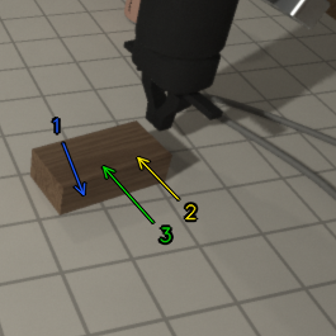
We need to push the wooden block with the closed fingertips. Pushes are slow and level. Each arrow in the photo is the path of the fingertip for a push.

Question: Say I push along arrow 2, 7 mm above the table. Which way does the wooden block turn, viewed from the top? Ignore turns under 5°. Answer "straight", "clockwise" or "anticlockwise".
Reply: anticlockwise
